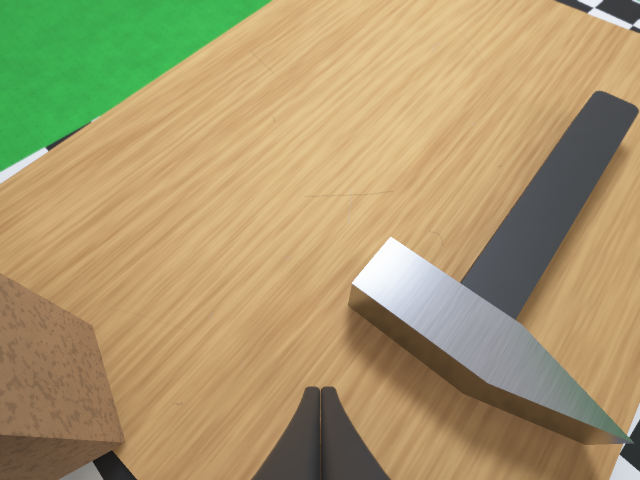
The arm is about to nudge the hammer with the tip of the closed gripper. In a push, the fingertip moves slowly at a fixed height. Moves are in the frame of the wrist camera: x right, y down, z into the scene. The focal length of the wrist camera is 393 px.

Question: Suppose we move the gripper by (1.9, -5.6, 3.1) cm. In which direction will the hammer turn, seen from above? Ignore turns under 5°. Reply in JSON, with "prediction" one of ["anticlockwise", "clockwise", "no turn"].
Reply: {"prediction": "clockwise"}

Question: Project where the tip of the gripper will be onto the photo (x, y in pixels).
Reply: (363, 246)

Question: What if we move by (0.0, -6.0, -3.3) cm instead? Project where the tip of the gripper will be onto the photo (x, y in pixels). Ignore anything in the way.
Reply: (320, 237)
